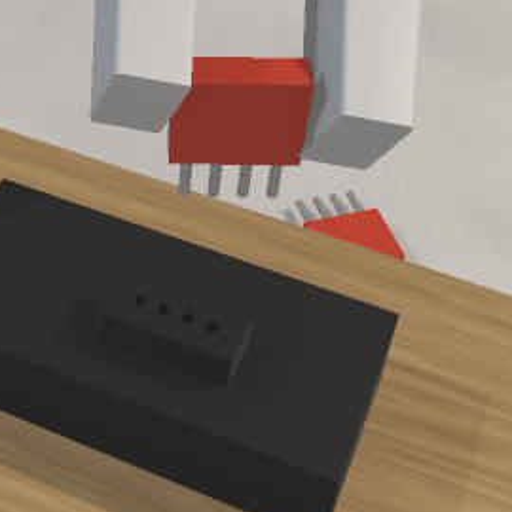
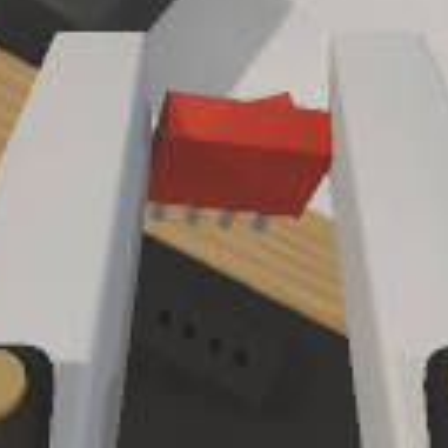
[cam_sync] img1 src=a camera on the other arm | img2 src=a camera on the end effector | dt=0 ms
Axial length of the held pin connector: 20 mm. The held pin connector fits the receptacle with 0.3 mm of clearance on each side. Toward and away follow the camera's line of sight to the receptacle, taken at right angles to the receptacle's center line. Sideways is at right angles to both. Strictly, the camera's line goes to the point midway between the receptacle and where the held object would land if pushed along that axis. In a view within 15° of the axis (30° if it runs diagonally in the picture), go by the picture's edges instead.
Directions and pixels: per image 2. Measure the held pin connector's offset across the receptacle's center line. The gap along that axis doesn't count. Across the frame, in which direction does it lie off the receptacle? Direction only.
left

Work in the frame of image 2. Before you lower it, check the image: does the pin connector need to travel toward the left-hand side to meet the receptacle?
No

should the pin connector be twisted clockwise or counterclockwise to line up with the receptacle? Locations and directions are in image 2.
clockwise
